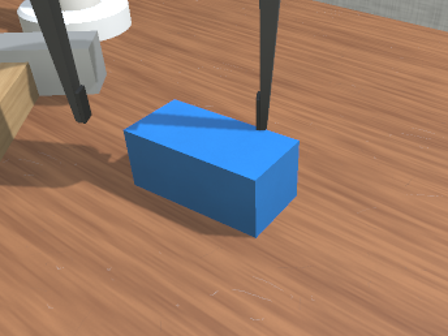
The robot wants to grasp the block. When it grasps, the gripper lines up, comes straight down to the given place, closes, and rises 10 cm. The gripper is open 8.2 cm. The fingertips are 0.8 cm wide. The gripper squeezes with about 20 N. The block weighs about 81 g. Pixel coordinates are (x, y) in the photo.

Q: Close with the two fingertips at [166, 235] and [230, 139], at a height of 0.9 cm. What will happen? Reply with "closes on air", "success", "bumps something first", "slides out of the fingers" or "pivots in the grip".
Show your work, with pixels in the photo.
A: Way in: clear.
The fingers overlap it by 2.3 cm from their tips.
Width at the pads: 3.9 cm
Once gripped, the pads press on it about 10° from head-on.
Weight: about 81 g
Center of mass: [212, 163], 0.4 cm horizontally from the middle of where it's gripped
The pads can hold that.
Answer: success
